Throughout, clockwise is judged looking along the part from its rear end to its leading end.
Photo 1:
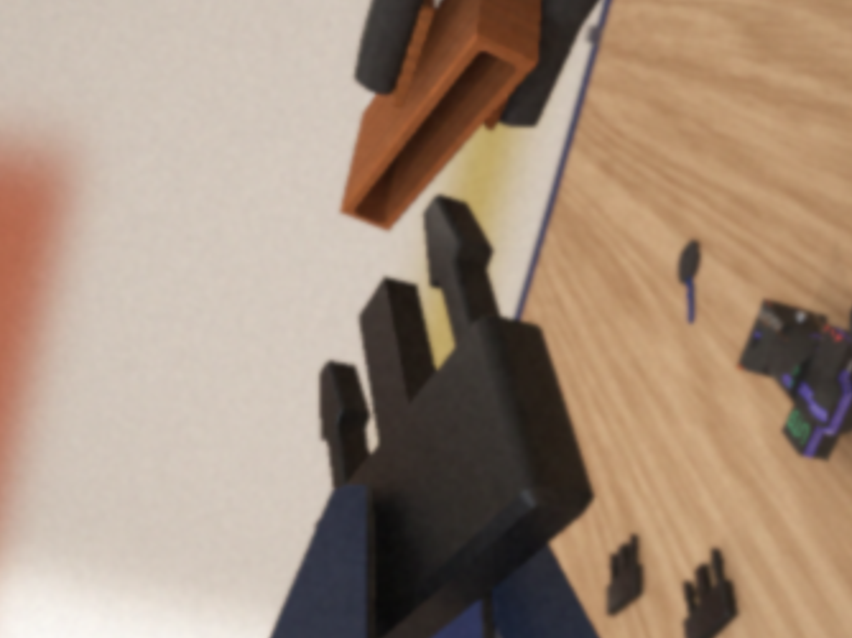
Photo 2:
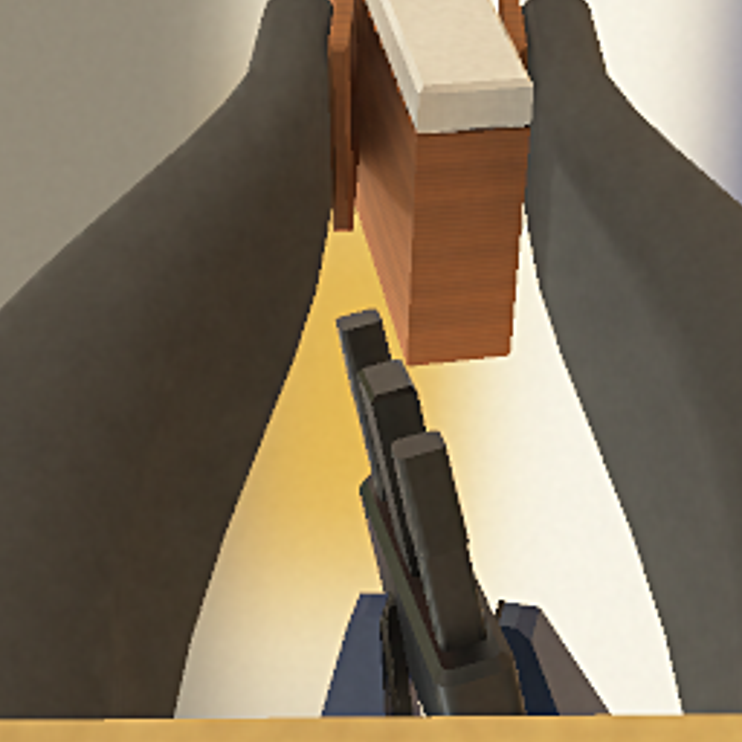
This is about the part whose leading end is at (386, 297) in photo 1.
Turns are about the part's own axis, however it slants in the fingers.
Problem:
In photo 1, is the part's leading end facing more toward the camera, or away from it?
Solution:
away

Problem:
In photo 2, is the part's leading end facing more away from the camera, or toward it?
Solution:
toward

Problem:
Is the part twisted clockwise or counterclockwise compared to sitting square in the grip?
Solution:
clockwise
